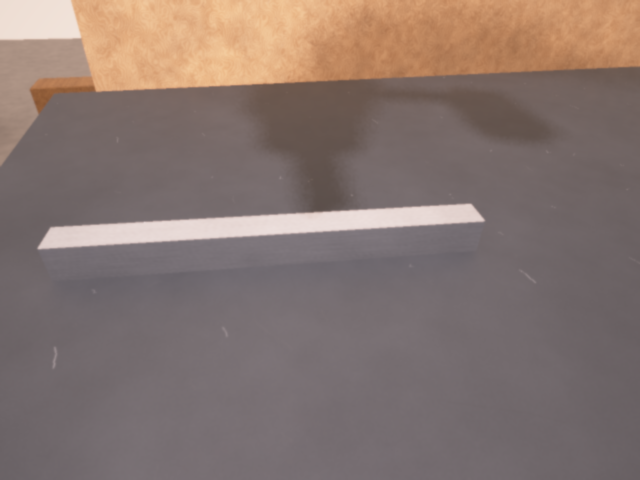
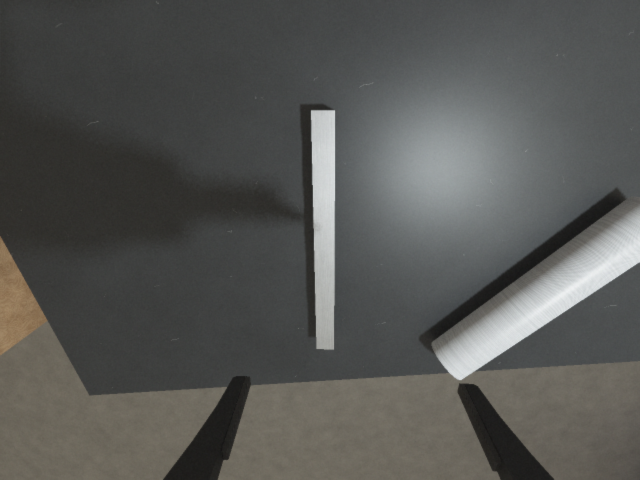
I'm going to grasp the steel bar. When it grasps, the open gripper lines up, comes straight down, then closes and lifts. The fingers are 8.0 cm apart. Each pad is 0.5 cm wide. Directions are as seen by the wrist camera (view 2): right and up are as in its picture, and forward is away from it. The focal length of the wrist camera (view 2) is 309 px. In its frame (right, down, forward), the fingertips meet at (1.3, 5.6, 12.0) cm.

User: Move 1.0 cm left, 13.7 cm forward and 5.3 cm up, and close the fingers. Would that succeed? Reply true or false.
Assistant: true

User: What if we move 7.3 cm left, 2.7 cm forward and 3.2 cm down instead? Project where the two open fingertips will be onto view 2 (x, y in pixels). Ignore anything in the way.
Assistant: (112, 420) and (277, 427)

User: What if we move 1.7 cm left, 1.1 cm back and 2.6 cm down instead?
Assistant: (195, 467) and (422, 477)

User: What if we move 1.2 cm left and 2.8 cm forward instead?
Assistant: (239, 354) and (406, 359)

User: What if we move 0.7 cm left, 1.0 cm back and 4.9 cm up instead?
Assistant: (224, 255) and (451, 260)

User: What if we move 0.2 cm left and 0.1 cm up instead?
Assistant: (245, 377) and (452, 384)

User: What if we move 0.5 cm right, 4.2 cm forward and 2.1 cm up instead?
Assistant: (278, 304) and (431, 308)

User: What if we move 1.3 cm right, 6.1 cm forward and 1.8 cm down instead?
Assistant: (295, 364) and (432, 368)
